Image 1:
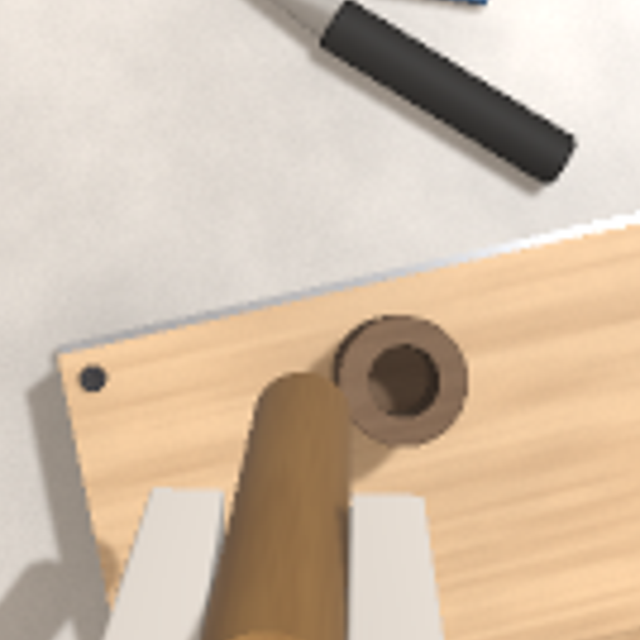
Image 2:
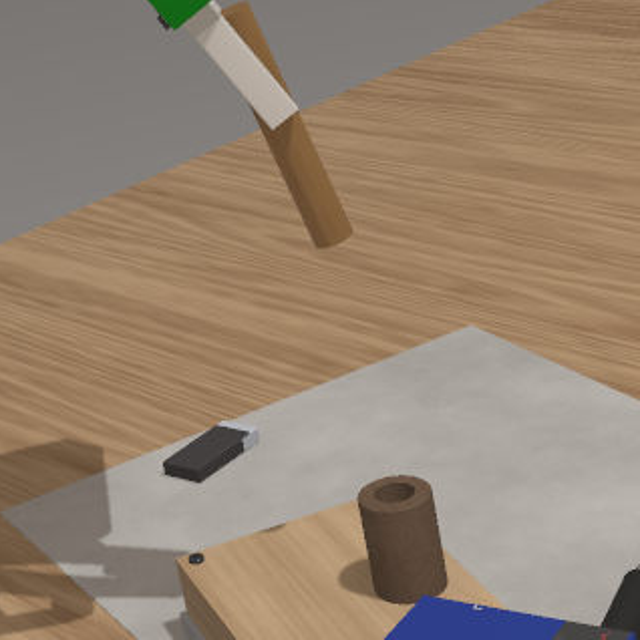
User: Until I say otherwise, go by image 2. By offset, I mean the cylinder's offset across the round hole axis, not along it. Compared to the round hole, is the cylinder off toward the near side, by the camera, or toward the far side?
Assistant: Toward the far side, 18.4 mm.
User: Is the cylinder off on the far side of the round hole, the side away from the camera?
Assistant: Yes
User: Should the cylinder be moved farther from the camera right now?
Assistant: No
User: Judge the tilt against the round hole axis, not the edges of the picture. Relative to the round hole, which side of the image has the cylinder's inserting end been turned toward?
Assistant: Right
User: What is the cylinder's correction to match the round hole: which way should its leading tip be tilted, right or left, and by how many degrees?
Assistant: Left, 14 degrees
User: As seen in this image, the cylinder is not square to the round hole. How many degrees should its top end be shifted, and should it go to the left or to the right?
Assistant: 14 degrees, to the right
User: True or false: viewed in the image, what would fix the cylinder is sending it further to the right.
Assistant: True
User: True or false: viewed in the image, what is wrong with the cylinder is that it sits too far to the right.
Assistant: False
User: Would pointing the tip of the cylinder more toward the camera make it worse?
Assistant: Yes
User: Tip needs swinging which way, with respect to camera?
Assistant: Away from the camera.
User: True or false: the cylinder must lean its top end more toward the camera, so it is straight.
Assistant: True
